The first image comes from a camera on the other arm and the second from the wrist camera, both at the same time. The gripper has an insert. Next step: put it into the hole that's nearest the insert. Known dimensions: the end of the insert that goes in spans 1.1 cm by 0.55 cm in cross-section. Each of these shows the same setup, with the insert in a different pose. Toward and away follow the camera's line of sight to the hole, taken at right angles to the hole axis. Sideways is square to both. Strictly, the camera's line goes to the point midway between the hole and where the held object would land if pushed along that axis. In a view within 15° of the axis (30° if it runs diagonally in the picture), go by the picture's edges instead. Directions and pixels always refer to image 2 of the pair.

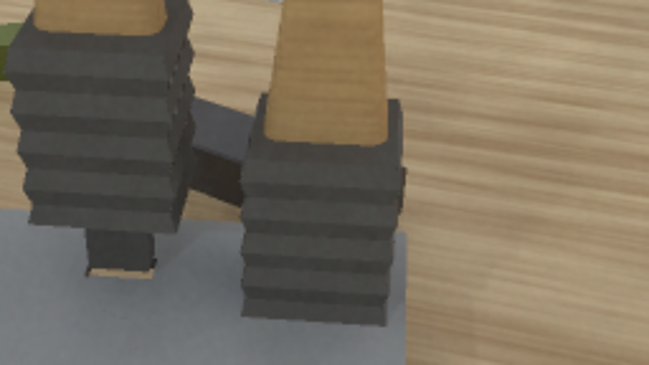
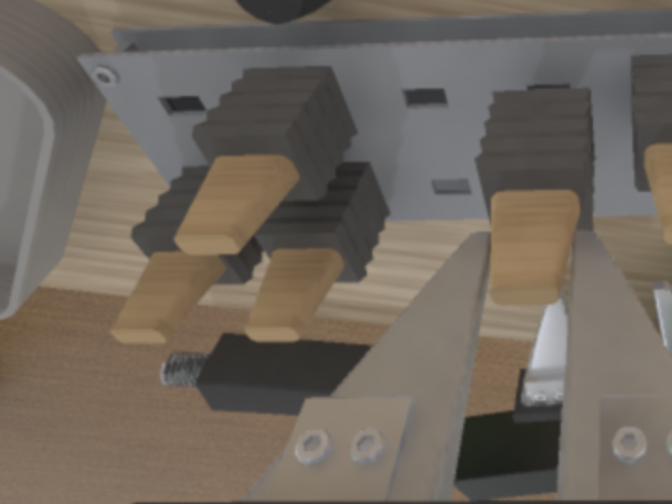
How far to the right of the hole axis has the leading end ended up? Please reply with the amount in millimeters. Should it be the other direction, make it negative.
0

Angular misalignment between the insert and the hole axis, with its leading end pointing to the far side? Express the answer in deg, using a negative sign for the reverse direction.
0.4

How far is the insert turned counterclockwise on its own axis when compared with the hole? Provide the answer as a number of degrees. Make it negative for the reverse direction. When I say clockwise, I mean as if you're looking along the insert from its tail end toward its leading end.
0.0

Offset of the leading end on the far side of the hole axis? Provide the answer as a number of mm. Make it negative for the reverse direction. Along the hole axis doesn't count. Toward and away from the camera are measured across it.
0

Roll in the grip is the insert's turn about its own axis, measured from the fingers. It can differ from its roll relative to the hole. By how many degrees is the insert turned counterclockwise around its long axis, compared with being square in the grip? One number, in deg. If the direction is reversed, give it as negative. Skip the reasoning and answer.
1.4
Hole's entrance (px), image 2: (549, 94)

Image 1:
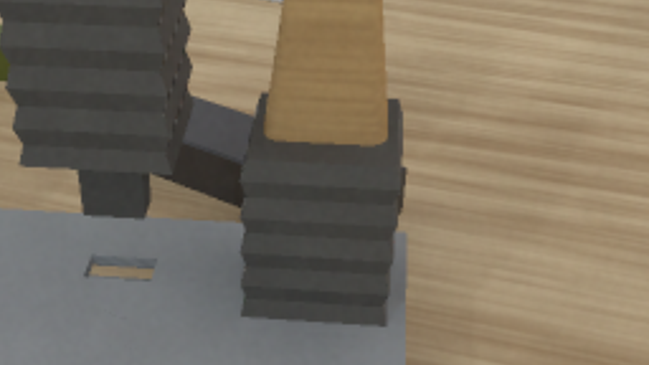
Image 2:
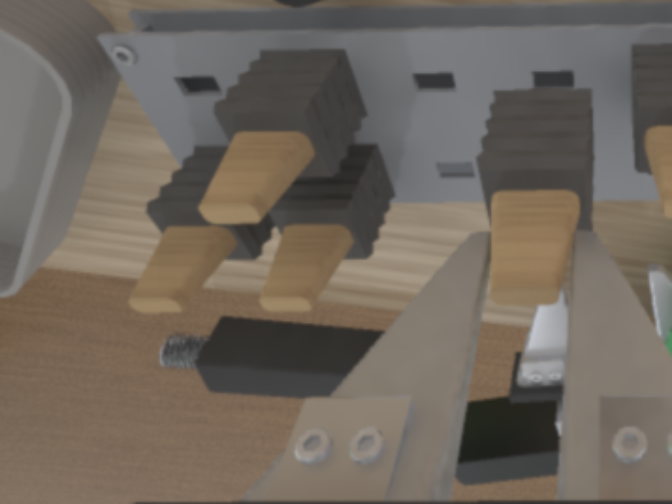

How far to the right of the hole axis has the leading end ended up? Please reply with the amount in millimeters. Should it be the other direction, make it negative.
0

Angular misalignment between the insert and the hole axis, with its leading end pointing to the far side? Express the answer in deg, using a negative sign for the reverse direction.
0.0

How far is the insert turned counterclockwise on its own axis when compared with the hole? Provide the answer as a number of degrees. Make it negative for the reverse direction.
0.0

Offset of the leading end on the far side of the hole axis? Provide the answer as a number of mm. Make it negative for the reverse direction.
-2

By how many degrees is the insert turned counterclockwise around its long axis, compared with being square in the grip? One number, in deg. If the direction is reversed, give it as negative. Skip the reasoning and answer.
0.0
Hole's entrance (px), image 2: (553, 80)

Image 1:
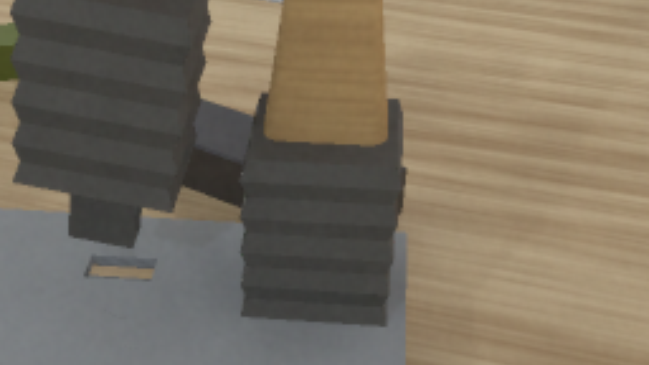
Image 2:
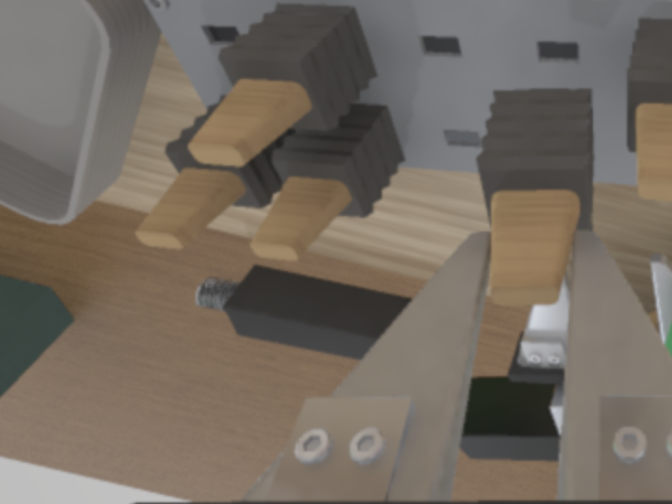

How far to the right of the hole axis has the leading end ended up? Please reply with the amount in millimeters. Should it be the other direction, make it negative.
3

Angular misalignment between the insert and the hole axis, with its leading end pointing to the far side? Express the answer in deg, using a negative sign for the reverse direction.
3.4

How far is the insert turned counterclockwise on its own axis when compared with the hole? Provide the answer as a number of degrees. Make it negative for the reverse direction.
-0.6

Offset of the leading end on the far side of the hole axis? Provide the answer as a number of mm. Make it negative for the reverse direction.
7

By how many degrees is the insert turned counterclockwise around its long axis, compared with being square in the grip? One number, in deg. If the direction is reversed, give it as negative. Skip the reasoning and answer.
0.0
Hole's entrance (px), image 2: (558, 52)

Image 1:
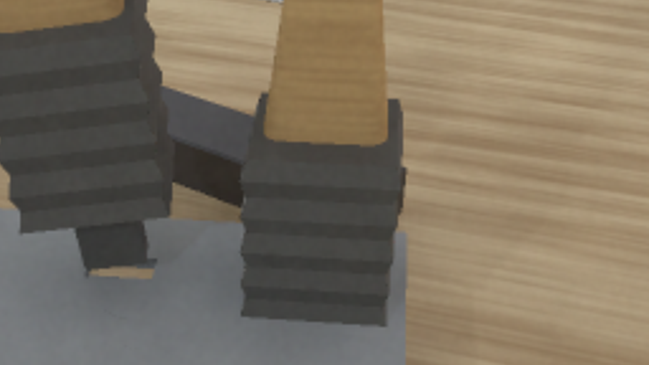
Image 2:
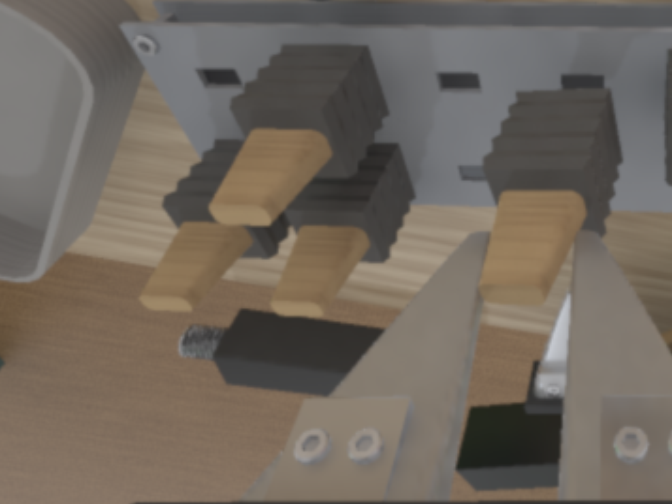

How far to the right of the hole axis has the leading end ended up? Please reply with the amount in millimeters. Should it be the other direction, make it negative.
0

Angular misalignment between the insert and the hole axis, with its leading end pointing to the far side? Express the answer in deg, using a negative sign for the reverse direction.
-1.3

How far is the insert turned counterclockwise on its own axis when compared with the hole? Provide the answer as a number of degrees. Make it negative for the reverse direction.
7.8

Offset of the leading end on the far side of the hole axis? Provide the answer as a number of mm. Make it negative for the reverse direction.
2

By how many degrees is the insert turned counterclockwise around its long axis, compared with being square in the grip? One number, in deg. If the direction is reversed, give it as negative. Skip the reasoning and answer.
7.8
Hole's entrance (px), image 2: (582, 84)
